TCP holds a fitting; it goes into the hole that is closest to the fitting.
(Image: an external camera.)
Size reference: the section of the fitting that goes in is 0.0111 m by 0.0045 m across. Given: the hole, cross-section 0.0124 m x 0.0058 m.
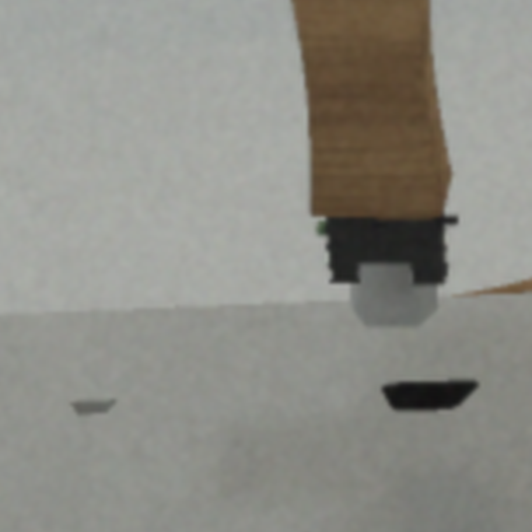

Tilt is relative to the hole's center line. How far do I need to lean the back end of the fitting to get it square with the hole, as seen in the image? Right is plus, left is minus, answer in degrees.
-6°

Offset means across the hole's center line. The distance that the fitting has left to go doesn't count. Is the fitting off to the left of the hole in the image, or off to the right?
It's off to the left.

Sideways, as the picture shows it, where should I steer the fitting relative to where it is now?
Further right
